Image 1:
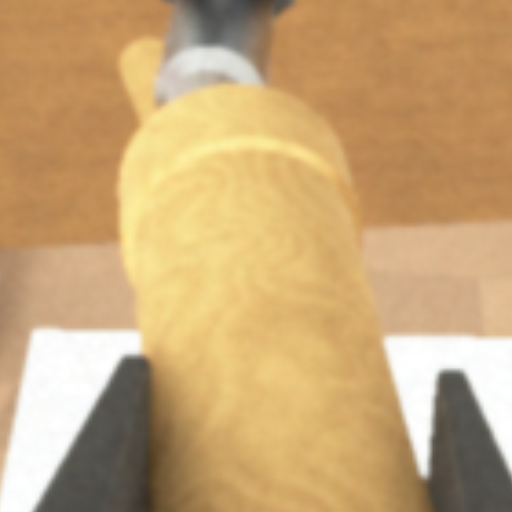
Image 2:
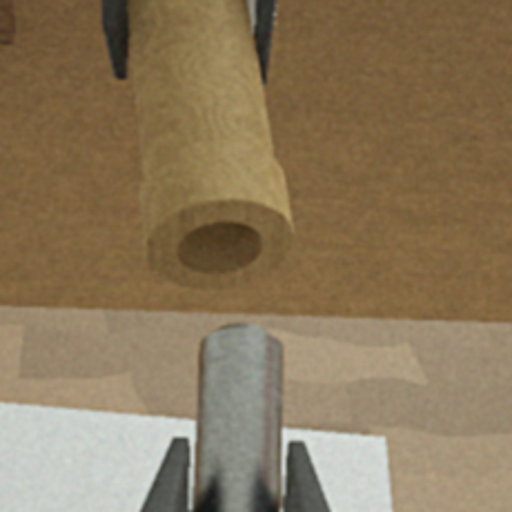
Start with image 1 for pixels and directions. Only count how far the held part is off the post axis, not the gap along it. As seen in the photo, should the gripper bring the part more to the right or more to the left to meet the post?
It should bring it more to the left.
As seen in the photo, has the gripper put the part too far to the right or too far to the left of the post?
It has put it too far to the right.
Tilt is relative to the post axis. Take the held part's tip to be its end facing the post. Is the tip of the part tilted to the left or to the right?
The tip is tilted to the left.
